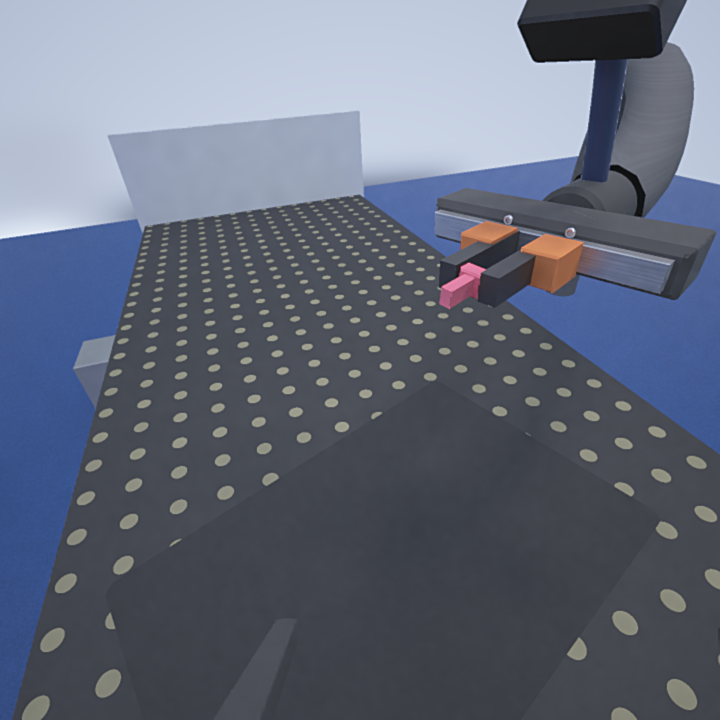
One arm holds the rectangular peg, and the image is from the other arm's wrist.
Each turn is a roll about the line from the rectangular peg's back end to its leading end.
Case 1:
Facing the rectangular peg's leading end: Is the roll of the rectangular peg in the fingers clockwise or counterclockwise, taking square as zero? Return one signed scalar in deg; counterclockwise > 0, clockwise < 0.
-5

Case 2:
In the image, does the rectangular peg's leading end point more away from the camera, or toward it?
toward
